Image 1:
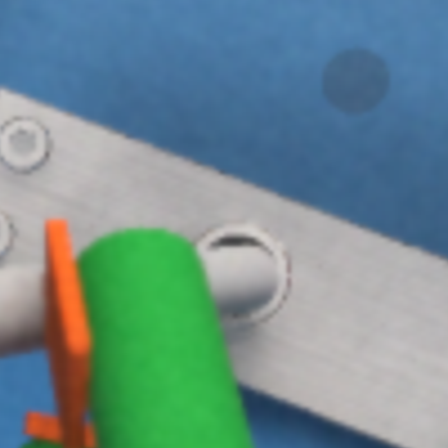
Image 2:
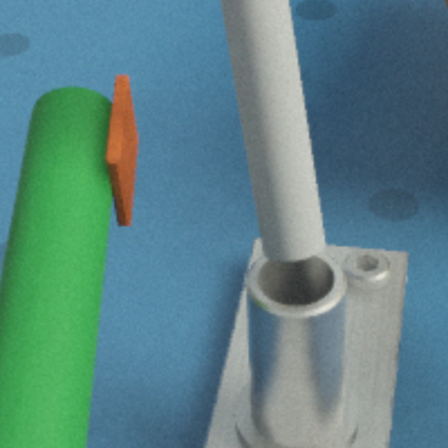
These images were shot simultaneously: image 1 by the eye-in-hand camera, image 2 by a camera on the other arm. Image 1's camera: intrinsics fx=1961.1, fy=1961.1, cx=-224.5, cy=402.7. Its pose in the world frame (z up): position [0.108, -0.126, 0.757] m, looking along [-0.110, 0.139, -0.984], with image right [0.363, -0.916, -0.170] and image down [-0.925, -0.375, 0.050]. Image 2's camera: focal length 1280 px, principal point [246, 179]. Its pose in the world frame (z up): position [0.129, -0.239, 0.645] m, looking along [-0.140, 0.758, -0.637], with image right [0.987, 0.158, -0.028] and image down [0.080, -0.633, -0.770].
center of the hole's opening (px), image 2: [296, 278]
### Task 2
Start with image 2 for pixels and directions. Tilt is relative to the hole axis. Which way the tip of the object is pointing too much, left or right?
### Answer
It points too much to the right.
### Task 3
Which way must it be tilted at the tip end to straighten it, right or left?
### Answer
left
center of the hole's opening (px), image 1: [236, 275]
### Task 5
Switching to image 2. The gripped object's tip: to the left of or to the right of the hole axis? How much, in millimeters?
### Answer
0.2 mm left
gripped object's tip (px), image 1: [246, 278]
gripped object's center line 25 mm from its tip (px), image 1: [159, 290]
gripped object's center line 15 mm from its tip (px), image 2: [273, 117]
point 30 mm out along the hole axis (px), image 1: [256, 271]
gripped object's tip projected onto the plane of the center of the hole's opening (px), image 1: [243, 279]
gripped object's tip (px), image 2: [294, 248]
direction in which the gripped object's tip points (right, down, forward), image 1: [0.52, -0.10, 0.85]
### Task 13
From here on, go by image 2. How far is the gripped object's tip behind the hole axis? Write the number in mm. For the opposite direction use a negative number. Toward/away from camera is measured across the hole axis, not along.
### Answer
-0.8
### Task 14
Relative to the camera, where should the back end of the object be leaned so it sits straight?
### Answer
Toward the camera
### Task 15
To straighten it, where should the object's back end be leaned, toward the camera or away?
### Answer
It should be leaned toward the camera.
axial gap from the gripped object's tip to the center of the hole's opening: 5.3 mm
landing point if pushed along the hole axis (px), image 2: [294, 283]
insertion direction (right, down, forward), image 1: [0.17, -0.05, 0.98]
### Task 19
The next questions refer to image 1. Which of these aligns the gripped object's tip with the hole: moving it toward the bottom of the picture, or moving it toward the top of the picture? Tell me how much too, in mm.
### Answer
0.4 mm up
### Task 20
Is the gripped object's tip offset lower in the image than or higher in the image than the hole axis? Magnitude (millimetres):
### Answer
0.4 mm lower
